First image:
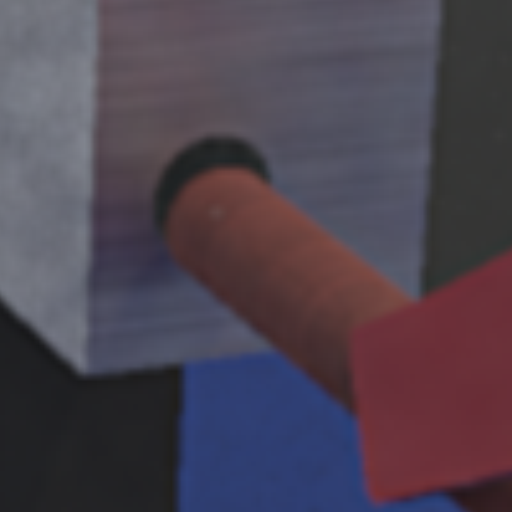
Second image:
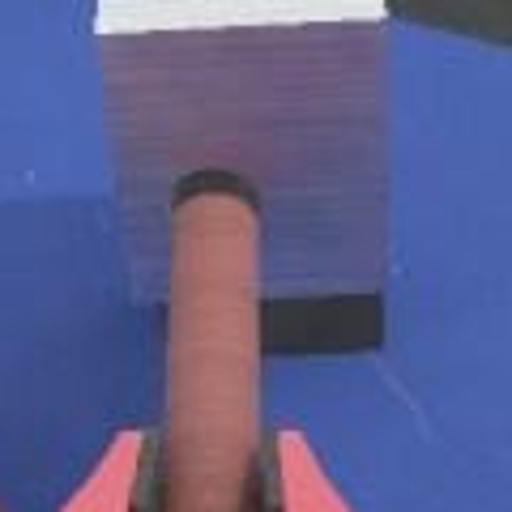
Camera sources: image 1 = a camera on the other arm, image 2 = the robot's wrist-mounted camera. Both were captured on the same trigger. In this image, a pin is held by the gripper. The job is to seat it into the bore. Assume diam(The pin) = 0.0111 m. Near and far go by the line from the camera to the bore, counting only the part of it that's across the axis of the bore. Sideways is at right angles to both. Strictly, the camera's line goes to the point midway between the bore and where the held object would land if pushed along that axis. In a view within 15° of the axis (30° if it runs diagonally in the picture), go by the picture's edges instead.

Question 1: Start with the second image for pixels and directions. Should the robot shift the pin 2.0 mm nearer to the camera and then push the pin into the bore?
Yes. It's already straight, so go ahead.
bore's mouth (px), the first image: [212, 197]
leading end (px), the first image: [220, 223]
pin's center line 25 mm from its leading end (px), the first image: [340, 322]
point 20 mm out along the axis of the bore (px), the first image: [307, 270]
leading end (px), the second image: [215, 226]
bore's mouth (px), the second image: [213, 206]
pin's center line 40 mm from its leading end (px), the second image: [211, 453]
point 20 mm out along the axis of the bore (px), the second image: [211, 307]
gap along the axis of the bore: 1.8 mm
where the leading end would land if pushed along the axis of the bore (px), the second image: [215, 218]
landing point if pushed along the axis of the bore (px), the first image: [212, 217]

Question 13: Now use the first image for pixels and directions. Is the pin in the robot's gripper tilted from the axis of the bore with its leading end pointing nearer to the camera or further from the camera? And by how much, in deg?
0°
